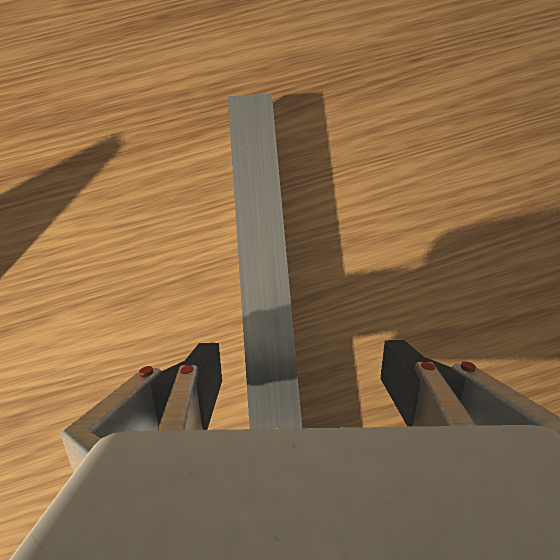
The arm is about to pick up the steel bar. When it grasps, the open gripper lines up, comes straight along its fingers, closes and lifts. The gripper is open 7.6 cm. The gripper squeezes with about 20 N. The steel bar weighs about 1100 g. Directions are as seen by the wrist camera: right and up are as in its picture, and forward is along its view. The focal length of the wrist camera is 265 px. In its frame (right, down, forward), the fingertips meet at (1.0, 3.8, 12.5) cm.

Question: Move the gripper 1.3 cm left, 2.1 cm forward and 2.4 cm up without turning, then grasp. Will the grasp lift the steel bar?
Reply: Yes
